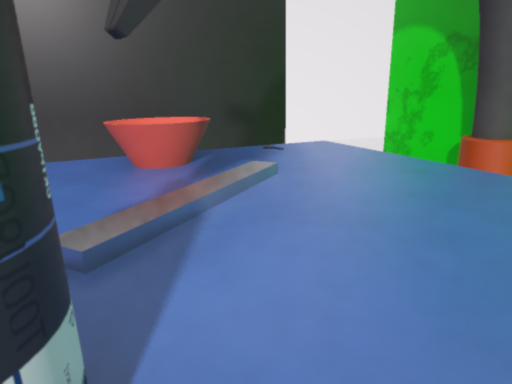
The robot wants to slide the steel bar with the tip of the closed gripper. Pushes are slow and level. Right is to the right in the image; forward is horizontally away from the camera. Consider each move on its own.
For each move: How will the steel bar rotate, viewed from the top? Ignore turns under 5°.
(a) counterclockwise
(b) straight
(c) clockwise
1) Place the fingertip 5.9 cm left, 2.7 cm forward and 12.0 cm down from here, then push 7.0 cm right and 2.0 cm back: a
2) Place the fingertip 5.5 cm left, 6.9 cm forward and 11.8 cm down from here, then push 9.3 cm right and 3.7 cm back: a
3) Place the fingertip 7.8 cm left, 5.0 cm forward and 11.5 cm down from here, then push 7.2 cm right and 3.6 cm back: a
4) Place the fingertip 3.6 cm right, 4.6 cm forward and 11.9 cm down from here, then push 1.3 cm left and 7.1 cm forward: b
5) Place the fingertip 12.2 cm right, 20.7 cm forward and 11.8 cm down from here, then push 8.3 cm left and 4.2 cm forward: a
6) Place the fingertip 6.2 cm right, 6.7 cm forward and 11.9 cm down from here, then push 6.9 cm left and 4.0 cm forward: c
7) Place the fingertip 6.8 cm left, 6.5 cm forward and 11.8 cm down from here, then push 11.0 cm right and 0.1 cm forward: a
